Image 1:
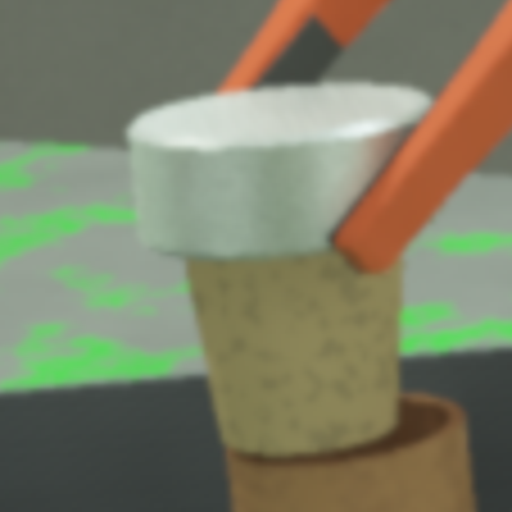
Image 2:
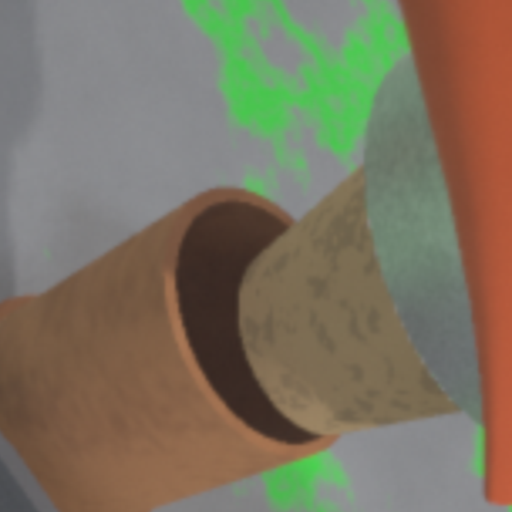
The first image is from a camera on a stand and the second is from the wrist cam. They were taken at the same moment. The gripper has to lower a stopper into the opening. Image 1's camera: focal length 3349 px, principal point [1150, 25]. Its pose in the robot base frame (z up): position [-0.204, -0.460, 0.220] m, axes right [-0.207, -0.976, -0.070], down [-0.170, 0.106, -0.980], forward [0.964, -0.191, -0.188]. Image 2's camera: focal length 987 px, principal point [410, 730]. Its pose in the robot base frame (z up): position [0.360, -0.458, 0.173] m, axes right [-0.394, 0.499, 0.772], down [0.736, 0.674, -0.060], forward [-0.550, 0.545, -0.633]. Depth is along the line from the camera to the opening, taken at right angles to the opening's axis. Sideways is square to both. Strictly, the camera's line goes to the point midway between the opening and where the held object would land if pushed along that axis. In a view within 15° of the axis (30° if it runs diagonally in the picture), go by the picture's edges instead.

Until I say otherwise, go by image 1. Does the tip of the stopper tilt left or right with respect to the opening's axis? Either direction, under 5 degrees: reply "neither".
neither
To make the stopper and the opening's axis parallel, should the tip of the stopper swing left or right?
Right
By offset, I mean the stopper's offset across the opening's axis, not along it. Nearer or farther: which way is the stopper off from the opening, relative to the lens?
Nearer
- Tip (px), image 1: [310, 429]
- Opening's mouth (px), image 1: [345, 430]
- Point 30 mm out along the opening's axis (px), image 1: [320, 220]
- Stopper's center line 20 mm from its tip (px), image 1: [298, 288]
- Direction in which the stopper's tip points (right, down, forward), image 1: [0.04, 0.99, 0.16]
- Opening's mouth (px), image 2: [272, 325]
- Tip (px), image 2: [311, 342]
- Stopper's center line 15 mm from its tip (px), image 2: [397, 301]
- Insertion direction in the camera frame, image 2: [-0.77, 0.06, 0.63]
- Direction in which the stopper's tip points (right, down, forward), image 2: [-0.75, 0.06, 0.66]
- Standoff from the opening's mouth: 1.5 mm
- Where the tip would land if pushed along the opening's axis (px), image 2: [302, 346]
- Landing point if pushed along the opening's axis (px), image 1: [311, 440]
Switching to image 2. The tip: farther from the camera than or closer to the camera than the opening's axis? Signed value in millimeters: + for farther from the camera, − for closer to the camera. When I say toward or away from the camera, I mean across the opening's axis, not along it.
3.9
